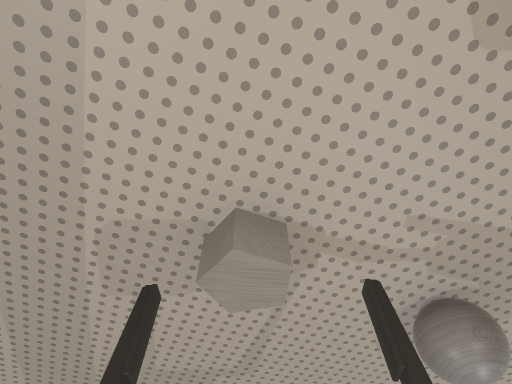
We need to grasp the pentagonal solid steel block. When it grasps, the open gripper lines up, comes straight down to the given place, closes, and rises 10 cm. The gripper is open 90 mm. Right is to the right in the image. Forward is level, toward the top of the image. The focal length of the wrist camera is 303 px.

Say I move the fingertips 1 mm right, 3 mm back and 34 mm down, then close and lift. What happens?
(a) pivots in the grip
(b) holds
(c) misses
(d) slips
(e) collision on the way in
d
